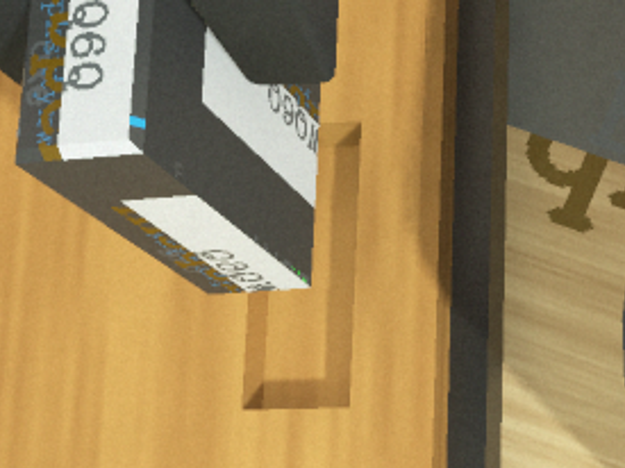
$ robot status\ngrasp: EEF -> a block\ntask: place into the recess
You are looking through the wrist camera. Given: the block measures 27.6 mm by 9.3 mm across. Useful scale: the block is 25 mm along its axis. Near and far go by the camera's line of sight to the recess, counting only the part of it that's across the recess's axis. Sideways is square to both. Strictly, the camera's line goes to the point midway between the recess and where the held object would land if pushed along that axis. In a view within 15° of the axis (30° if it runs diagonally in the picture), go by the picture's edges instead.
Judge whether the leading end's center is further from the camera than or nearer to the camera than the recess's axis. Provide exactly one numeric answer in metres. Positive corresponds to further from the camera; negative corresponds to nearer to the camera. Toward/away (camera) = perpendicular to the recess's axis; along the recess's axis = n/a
0.0056
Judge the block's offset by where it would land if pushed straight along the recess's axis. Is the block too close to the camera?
No.
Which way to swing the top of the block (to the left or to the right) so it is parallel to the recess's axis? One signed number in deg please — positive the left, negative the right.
-4.7
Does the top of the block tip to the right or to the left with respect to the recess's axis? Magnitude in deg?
left, 4.7°
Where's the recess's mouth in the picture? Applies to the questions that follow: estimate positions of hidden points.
(302, 263)
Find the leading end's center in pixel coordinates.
(271, 145)
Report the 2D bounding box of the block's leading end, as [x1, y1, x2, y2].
[220, 4, 321, 289]
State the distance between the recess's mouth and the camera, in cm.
12.5 cm
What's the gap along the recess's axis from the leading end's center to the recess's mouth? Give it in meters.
0.0085 m
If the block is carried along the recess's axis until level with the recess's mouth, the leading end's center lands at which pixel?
(307, 189)
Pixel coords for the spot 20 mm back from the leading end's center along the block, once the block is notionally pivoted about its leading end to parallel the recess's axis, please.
(162, 7)
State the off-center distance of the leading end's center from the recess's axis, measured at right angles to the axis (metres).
0.0074 m
